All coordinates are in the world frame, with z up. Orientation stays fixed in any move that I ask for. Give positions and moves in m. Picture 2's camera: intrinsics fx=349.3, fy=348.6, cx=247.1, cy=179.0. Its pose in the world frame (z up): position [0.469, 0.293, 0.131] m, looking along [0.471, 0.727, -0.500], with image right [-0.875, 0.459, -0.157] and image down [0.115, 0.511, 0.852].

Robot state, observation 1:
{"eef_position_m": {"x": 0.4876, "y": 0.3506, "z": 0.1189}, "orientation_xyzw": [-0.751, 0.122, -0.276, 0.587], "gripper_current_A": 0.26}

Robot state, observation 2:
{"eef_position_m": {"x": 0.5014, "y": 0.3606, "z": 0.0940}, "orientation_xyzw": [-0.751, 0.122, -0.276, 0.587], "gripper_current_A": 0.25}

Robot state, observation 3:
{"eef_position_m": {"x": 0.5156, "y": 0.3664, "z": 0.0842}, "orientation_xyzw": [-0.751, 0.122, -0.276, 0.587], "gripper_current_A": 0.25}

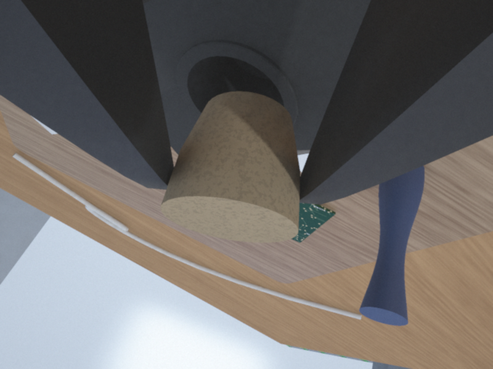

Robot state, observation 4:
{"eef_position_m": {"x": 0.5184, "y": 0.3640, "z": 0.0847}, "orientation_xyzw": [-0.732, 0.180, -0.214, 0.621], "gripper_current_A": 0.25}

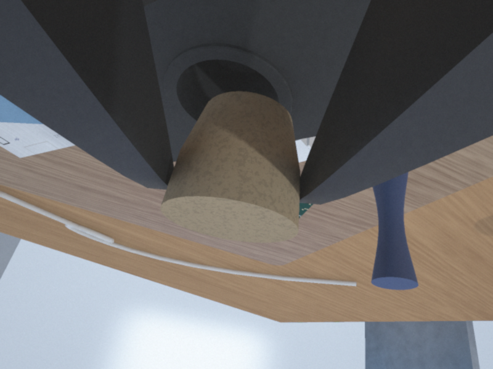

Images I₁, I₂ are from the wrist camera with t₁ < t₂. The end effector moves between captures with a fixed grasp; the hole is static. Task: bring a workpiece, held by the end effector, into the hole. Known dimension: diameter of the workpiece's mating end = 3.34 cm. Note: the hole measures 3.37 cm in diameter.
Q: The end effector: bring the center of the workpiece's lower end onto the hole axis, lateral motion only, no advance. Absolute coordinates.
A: {"x": 0.5285, "y": 0.3648, "z": 0.0847}
